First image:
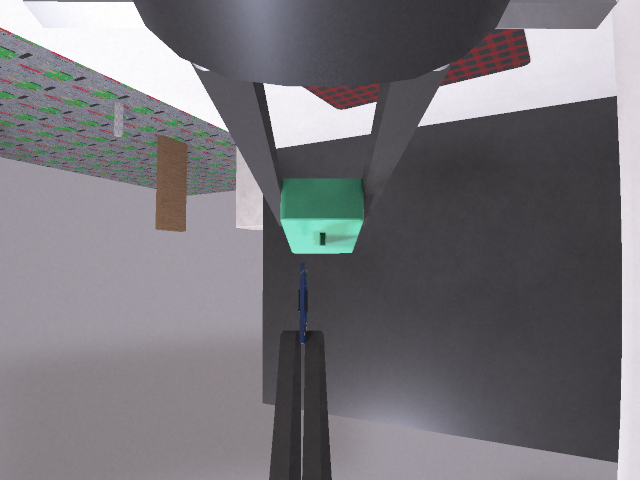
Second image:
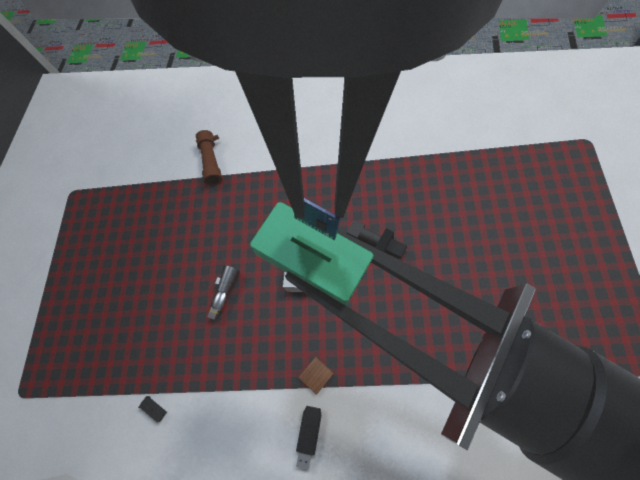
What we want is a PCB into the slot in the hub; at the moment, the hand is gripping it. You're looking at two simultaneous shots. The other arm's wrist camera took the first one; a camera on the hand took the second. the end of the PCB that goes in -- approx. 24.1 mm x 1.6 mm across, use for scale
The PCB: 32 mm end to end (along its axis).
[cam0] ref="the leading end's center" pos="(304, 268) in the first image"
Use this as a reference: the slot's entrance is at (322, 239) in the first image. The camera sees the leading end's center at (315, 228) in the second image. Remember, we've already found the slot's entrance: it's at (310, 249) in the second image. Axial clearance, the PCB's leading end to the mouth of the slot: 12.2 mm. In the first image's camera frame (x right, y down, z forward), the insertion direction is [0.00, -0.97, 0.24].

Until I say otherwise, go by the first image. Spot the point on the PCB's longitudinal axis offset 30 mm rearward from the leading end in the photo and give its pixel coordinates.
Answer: (303, 340)
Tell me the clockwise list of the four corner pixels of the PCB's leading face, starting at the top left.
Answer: (300, 262), (304, 262), (307, 273), (303, 273)
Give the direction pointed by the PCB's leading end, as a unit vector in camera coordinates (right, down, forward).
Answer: [0.00, -0.96, 0.27]
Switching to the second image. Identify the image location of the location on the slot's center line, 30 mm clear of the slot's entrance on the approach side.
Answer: (309, 232)
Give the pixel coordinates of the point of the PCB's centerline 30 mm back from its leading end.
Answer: (315, 207)
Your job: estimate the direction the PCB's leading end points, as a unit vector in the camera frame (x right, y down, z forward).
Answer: [-0.04, 0.30, 0.95]
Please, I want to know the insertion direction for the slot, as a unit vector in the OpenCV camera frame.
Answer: [-0.01, 0.32, 0.95]
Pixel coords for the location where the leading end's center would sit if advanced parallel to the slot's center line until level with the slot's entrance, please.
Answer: (315, 235)
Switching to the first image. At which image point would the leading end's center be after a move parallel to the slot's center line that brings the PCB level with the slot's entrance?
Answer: (304, 240)
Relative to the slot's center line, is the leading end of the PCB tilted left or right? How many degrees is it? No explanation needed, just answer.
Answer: 0°
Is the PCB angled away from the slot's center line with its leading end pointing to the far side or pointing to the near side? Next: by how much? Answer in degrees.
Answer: far side, 2°
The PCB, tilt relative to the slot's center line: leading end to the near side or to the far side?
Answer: far side
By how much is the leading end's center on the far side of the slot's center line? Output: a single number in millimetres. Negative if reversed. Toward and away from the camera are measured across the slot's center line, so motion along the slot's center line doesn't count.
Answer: 2.2
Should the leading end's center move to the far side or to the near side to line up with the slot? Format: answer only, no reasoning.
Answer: near side
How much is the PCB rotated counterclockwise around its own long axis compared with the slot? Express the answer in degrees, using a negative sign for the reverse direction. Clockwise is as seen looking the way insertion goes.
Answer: 1
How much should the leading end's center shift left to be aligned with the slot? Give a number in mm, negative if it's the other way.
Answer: -8.1
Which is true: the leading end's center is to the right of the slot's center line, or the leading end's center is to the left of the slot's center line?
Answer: left
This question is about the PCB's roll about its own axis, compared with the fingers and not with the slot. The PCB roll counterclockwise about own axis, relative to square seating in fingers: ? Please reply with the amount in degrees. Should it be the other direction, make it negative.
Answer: -30
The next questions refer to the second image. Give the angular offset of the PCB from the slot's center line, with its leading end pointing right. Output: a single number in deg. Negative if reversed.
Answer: -1
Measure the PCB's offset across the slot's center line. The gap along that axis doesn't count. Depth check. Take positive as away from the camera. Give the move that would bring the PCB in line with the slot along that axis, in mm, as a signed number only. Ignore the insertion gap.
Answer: -7.9
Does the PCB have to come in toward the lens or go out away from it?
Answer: in
